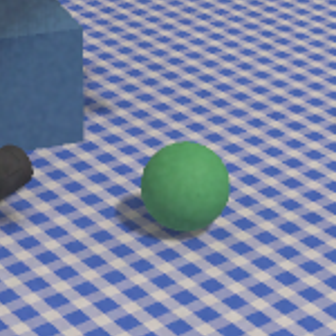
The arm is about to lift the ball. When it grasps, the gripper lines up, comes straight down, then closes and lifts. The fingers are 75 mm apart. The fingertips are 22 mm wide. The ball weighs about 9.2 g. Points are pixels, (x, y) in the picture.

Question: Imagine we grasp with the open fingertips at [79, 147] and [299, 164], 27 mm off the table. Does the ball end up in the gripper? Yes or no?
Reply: No
